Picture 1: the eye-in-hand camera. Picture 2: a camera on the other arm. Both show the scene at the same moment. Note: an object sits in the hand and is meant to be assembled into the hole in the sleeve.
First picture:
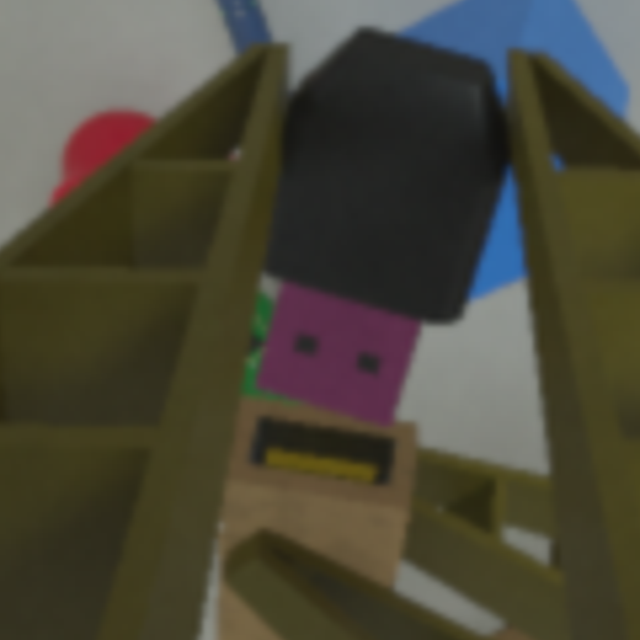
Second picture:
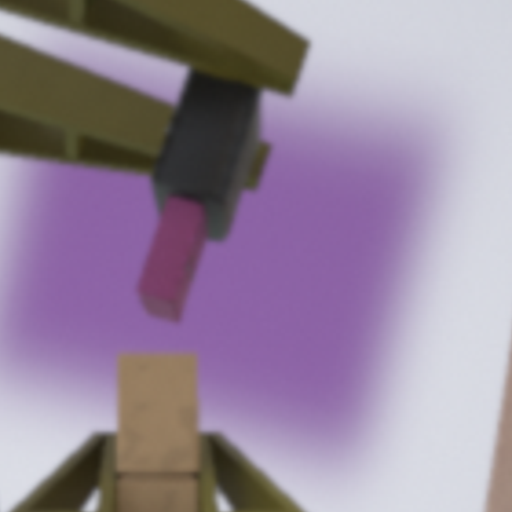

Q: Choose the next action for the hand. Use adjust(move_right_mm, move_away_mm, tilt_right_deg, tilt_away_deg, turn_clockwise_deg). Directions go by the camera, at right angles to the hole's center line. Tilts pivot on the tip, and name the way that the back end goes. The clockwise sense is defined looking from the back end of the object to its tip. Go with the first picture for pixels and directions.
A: adjust(0.2, -0.1, -8, -18, -4)
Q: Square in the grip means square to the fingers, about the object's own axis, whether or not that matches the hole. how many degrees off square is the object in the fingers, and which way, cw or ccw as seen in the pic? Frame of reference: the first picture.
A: 7° cw
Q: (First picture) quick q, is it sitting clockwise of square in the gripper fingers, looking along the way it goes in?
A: yes
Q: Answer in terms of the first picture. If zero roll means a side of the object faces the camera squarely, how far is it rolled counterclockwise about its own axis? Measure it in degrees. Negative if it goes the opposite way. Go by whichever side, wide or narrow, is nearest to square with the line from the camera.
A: 0
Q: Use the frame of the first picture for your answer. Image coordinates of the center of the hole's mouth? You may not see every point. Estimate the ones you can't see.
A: (322, 450)
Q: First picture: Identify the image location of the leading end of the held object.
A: (326, 394)
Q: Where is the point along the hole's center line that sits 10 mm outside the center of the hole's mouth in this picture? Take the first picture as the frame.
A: (330, 380)
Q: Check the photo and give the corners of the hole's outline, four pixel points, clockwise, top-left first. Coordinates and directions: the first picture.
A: (257, 415), (397, 437), (390, 487), (246, 464)
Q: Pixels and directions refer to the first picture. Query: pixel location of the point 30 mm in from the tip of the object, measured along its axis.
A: (415, 79)
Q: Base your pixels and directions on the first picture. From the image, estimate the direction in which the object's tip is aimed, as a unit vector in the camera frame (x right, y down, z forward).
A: [-0.24, 0.90, 0.35]
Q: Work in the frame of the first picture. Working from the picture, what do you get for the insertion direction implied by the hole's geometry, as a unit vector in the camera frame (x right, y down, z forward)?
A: [-0.09, 0.77, 0.63]
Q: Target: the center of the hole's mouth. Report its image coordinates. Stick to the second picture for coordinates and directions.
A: (157, 372)
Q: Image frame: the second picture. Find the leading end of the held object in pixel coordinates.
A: (158, 308)
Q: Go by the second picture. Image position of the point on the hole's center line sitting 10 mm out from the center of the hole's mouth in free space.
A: (157, 291)
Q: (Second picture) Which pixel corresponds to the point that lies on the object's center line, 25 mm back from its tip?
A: (222, 116)
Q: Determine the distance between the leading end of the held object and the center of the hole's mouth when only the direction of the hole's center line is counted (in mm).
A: 8.0 mm
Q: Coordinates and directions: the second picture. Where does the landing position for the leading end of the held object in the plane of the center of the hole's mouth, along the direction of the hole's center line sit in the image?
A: (158, 373)
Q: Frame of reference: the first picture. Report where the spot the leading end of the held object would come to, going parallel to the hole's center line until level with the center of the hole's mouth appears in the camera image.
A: (320, 449)
